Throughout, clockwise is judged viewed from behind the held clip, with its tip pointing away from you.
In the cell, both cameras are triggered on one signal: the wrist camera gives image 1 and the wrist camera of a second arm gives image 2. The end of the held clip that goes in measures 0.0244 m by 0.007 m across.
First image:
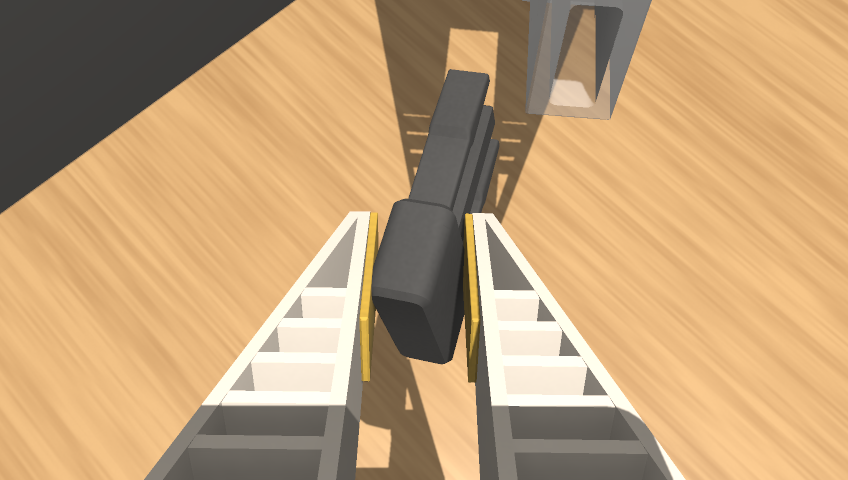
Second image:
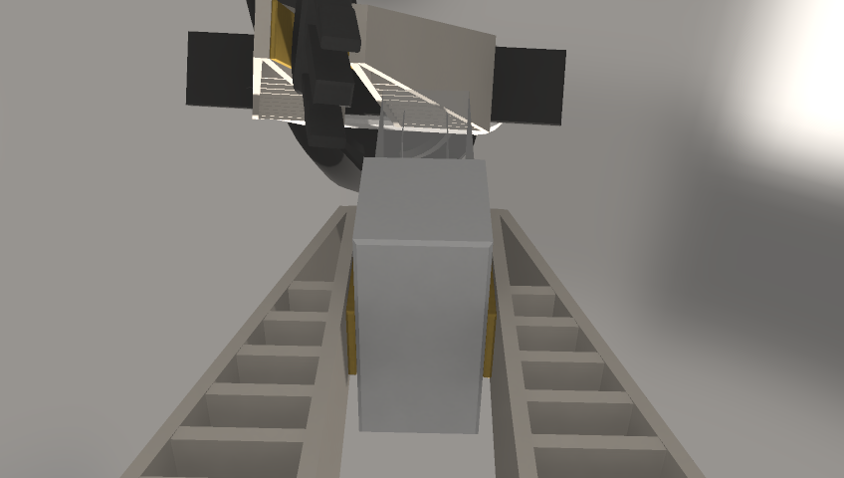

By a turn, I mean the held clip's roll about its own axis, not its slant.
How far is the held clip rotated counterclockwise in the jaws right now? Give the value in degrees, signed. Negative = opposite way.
10
